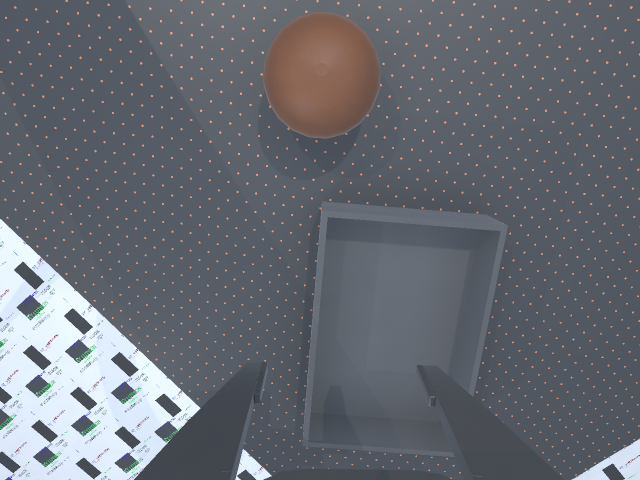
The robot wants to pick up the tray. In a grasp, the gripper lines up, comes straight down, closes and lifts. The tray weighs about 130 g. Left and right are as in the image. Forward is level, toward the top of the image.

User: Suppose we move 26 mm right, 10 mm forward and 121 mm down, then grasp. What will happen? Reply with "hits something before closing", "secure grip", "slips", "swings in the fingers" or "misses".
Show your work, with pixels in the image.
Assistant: Open fingertips: [326, 257] and [415, 259]
Their height above the table: 20 mm
Way in: a finger hits the tray at [323, 267].
Answer: hits something before closing
